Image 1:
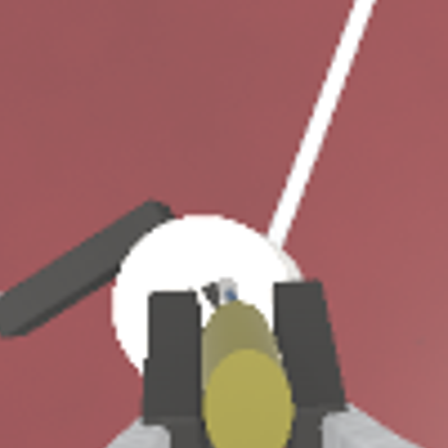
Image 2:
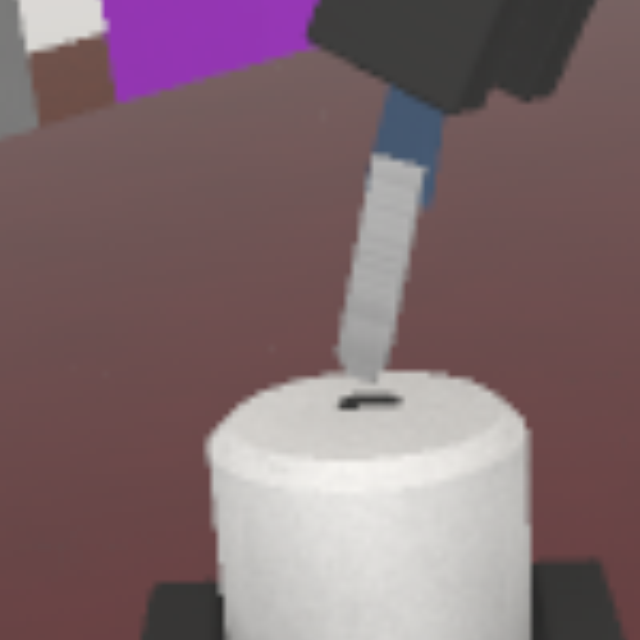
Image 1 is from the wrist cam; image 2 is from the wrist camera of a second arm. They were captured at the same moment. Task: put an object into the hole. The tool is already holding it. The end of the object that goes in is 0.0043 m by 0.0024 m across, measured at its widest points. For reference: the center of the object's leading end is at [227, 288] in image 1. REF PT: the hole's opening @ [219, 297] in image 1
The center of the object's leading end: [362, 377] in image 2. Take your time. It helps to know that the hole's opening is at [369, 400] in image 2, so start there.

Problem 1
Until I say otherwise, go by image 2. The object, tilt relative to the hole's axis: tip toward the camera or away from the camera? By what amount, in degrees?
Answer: toward, 1°
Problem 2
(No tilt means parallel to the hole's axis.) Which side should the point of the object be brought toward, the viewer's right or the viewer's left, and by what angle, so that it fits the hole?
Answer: The viewer's right, 14°
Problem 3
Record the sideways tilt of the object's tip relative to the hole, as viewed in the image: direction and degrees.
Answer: Left, 14°
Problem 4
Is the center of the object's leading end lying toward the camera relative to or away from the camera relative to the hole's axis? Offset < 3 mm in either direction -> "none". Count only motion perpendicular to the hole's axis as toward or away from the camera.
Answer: none
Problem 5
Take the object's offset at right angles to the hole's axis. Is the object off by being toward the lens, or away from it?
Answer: Away from the lens, 1.6 mm.
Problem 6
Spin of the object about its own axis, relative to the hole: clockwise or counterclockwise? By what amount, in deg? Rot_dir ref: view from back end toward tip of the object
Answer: Hard to tell from this view: probably between 43° clockwise and 10° clockwise. A closer look or another angle would help.
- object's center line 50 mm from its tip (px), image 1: [244, 388]
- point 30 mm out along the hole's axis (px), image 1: [187, 297]
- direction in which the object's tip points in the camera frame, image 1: [0.03, -0.27, 0.96]
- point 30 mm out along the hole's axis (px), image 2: [342, 8]
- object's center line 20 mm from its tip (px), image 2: [411, 124]
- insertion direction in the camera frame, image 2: [0.08, 0.89, 0.45]
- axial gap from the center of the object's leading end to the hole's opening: 1.4 mm
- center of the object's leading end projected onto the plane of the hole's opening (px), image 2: [364, 394]
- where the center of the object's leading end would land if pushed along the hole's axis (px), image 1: [228, 288]
